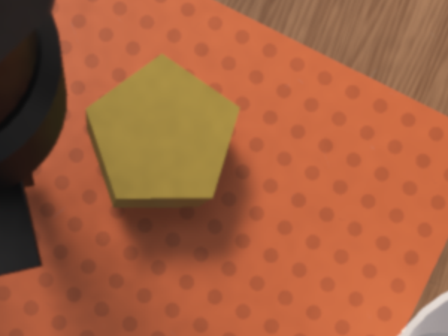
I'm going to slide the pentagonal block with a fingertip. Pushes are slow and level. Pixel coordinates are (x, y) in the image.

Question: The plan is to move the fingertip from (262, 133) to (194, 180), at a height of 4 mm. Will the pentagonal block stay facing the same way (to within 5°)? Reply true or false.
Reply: false
